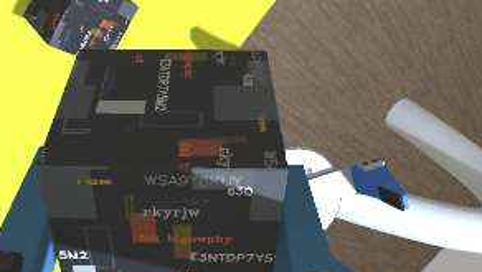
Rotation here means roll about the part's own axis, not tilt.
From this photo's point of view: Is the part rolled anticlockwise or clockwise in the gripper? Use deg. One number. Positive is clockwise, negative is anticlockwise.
-5

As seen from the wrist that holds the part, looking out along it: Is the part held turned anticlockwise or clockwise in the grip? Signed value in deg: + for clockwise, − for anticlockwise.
-5

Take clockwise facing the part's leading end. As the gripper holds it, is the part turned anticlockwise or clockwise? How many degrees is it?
clockwise, 5°
